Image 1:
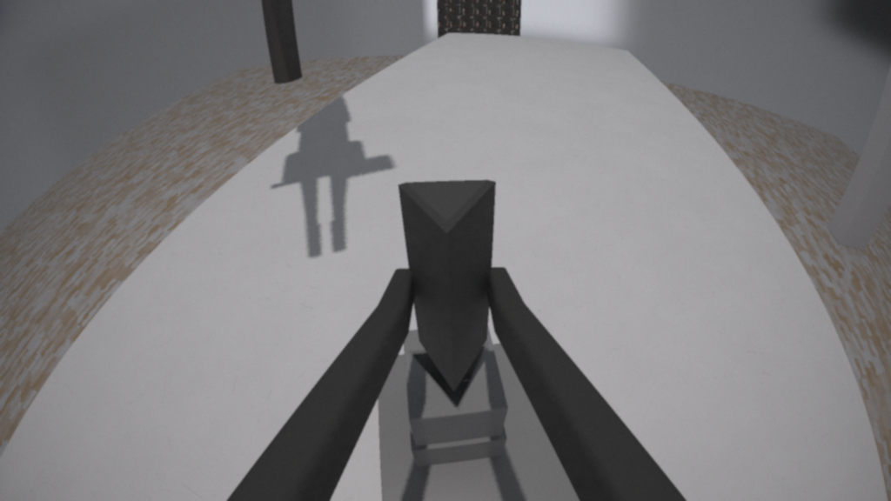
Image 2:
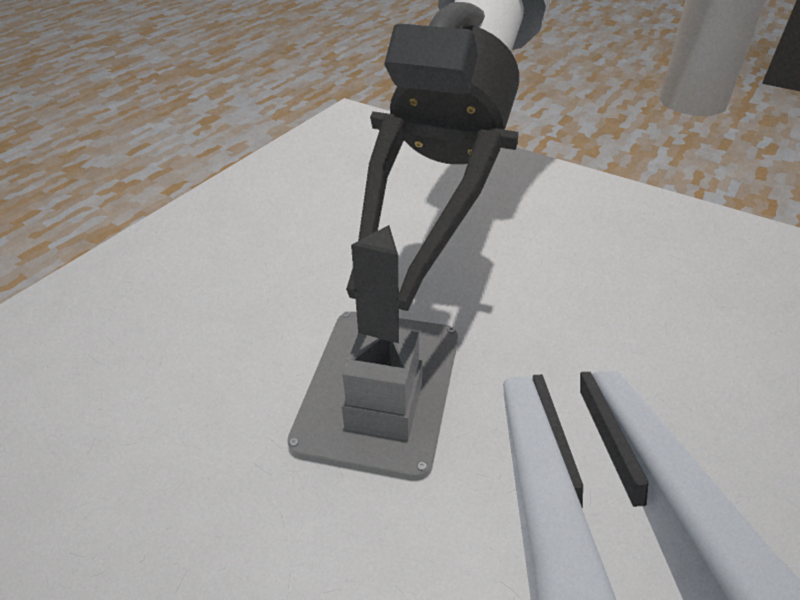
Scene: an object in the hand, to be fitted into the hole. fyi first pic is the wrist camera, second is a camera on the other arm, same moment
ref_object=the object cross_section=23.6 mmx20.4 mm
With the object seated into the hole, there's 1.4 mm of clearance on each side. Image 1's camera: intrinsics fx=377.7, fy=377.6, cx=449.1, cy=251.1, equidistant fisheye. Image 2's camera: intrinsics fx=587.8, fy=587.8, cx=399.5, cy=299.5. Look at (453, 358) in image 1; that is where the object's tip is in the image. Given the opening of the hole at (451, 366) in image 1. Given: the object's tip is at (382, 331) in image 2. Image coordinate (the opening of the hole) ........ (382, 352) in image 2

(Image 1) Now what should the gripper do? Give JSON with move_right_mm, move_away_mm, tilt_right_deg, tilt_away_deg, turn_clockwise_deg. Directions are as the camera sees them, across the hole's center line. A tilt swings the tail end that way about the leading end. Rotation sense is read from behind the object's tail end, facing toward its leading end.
{"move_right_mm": -0.7, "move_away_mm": 4.3, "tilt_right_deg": 1, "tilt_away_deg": -1, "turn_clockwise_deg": -7}
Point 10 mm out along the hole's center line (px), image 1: (451, 351)
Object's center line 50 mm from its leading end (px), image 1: (448, 240)
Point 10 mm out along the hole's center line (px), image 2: (381, 339)
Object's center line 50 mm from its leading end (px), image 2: (380, 261)
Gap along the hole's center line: 12.3 mm
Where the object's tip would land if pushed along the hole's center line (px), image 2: (383, 346)
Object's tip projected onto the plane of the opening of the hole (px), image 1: (453, 376)
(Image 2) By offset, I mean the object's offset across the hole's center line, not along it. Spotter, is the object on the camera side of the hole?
No
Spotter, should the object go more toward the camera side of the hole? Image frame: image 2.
Yes
